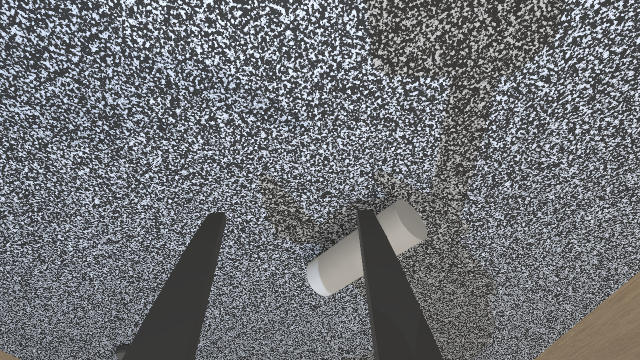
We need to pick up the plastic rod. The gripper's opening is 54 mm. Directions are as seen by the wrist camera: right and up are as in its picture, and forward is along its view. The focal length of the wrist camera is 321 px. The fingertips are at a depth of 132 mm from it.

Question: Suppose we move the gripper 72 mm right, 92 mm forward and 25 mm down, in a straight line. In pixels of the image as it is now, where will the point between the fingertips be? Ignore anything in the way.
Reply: (406, 235)

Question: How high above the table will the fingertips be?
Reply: -3 mm

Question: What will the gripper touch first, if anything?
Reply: The plastic rod

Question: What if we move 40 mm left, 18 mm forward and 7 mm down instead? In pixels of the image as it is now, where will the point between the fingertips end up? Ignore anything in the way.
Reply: (208, 225)

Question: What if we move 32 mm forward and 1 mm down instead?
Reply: (297, 210)
